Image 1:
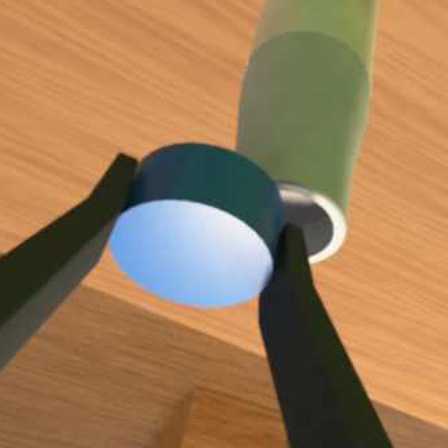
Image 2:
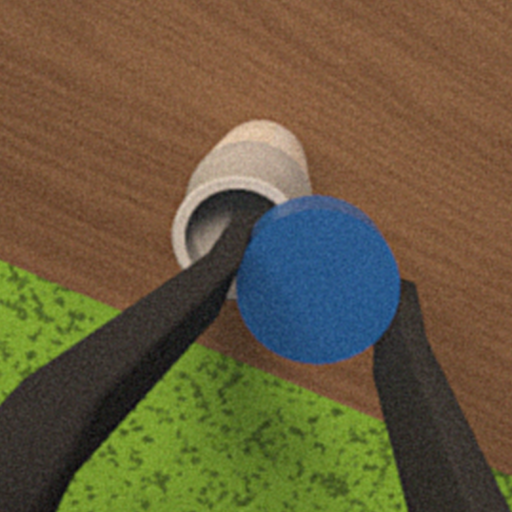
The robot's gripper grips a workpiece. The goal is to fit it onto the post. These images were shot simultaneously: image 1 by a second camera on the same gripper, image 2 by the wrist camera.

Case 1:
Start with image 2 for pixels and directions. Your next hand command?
Move the workpiece 0.0157 m left and 0.0067 m up in the image. Then slide it straight on.
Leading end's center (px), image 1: (207, 199)
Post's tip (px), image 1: (282, 227)
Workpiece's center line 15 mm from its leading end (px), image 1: (192, 254)
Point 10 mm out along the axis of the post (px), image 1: (276, 262)
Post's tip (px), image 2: (239, 240)
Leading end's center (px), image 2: (316, 268)
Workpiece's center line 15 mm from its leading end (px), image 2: (319, 288)
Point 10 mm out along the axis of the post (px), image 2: (236, 252)
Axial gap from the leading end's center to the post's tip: 0.0002 m
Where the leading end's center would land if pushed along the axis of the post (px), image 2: (316, 267)
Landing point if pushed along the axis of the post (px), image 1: (207, 199)
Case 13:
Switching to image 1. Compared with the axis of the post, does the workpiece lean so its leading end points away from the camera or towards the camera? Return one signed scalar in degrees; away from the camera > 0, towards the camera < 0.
0
